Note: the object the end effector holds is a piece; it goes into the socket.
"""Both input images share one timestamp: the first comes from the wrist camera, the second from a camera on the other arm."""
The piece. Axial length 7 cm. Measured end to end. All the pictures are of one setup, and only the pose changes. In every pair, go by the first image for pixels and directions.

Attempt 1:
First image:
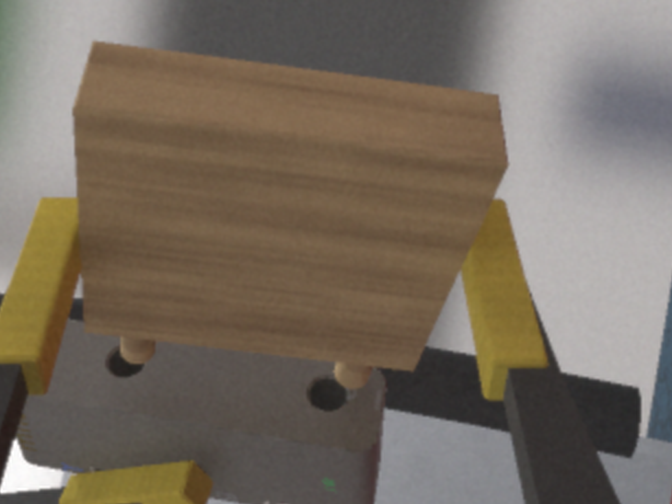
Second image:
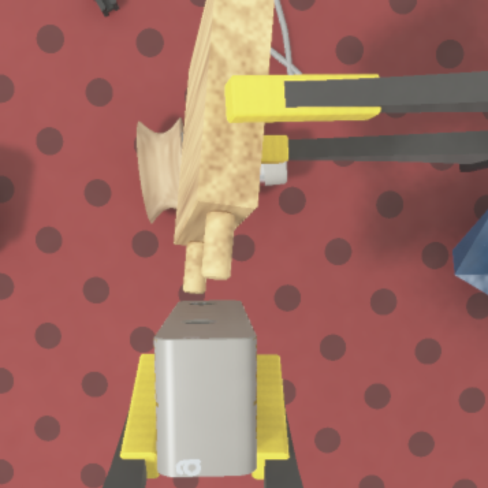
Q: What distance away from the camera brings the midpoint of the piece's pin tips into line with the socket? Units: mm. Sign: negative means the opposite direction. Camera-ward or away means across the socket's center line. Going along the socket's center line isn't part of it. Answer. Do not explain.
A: 2
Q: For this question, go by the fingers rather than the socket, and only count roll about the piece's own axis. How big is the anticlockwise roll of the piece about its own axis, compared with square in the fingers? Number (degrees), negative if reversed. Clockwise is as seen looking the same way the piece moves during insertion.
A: -2
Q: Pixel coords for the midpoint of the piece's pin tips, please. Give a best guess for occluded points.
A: x=245, y=362
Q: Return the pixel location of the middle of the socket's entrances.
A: x=225, y=376

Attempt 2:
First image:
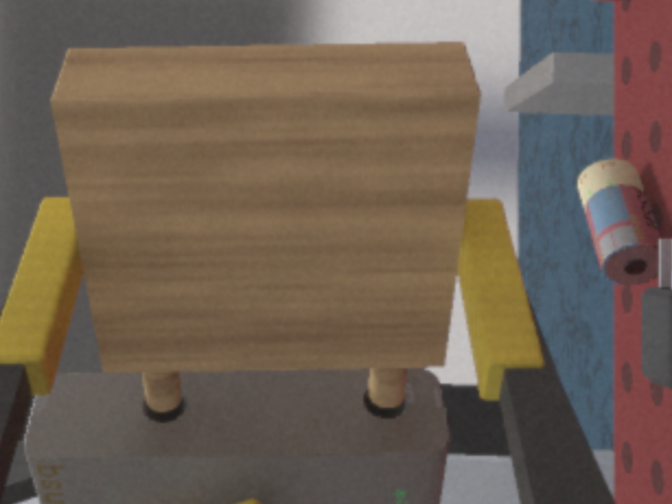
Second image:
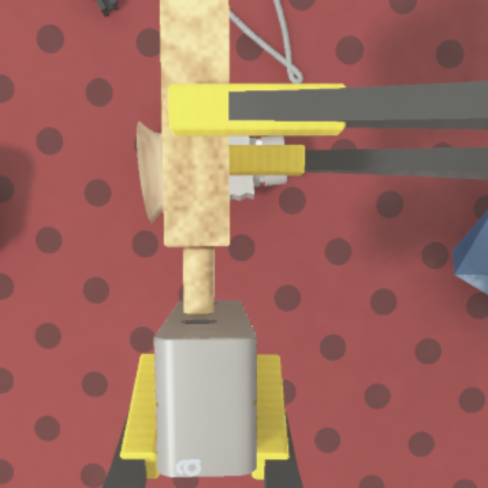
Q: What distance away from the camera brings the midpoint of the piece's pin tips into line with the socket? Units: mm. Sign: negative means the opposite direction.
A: 0
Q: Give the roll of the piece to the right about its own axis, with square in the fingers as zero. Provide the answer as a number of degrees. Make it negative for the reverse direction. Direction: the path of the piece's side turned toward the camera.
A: 2
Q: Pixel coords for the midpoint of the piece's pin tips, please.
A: x=275, y=397
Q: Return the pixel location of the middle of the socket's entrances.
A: x=275, y=402

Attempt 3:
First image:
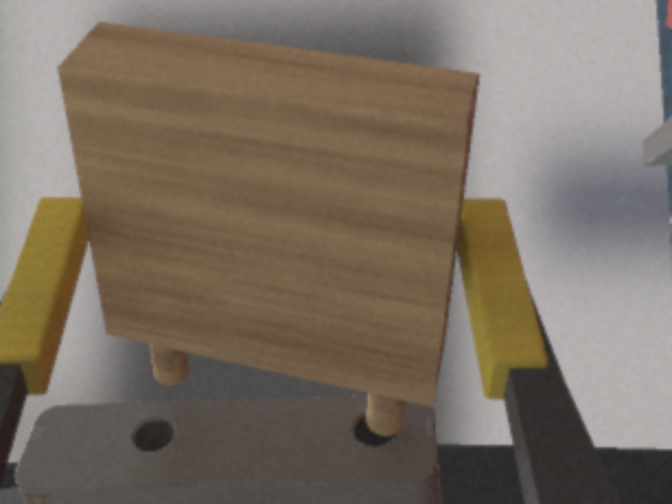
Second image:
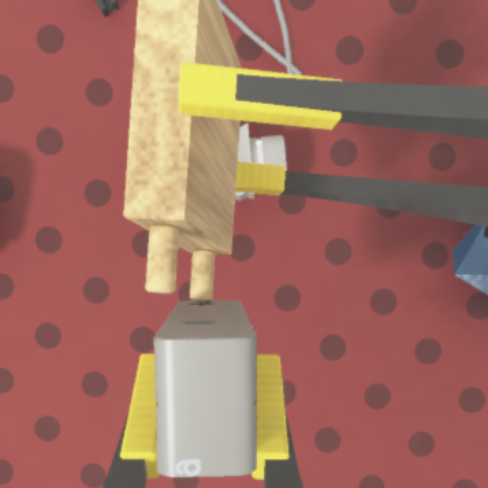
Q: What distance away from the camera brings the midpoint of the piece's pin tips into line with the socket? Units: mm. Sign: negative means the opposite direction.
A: -4
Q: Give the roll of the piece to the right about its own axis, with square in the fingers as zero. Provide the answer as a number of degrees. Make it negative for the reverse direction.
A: -15
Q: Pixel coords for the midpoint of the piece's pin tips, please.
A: x=275, y=397
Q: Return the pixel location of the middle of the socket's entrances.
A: x=262, y=430

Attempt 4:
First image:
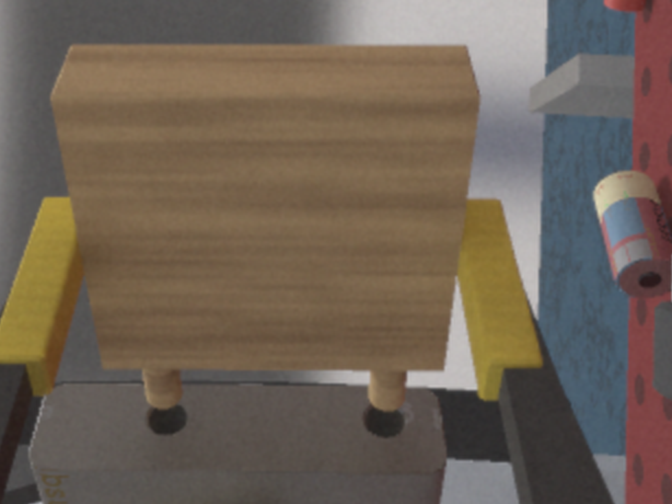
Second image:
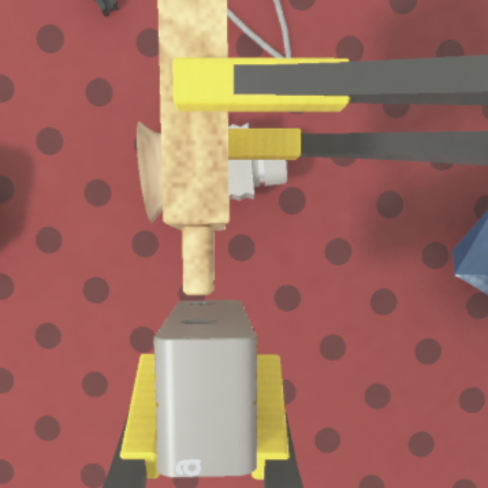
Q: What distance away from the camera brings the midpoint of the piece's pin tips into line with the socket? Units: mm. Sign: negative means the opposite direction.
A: 0
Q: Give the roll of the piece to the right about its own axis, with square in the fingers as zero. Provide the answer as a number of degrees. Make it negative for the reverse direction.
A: 0
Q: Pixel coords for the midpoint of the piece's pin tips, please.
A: x=275, y=397
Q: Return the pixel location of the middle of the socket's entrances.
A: x=276, y=418
